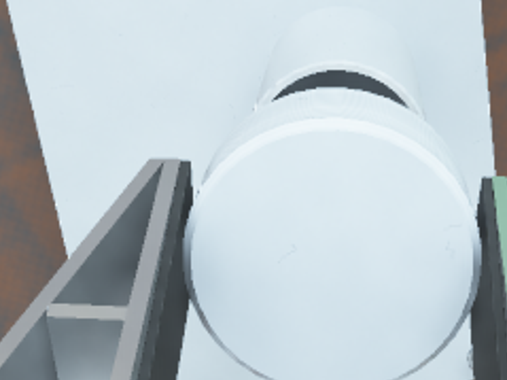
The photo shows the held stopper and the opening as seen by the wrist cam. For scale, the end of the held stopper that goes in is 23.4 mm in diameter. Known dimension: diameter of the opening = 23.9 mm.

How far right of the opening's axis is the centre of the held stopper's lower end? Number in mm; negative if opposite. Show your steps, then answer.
Tip at (338, 155), opening at (338, 153)
Gap along the axis ≈ 1.3 mm
Pushed straight in, it lands at (338, 153)
Its miss has a component of 0.1 px left
Scale that way ≈ 7.07 px/mm
Offset = 0.1 / 7.07 = 0.0 mm
=> 0.0

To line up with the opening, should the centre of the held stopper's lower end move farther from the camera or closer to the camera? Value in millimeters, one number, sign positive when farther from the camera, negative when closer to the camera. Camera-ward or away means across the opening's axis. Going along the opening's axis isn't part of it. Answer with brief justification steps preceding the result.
Tip at (338, 155), opening at (338, 153)
Gap along the axis ≈ 1.3 mm
Pushed straight in, it lands at (338, 153)
Its miss has a component of 0.2 px closer to the camera
Scale that way ≈ 6.8 px/mm
Offset = 0.2 / 6.8 = 0.0 mm
=> 0.0

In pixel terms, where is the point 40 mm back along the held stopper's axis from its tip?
(332, 262)

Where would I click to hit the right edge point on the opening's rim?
(422, 158)

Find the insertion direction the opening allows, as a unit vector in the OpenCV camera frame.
[-0.03, -0.39, 0.92]

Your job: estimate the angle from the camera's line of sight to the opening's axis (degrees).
17 degrees

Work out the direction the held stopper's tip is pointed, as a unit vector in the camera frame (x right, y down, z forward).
[-0.04, -0.39, 0.92]

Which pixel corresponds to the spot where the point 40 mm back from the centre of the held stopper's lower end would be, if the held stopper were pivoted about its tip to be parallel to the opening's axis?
(332, 263)
